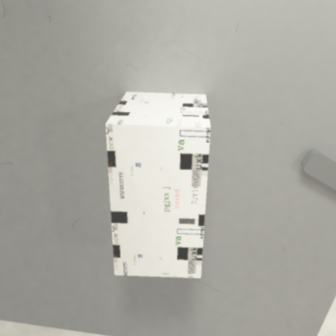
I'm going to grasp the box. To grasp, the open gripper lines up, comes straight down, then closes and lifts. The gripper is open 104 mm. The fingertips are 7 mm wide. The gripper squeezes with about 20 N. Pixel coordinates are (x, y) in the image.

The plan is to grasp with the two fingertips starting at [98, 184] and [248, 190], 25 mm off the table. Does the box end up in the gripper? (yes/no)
yes
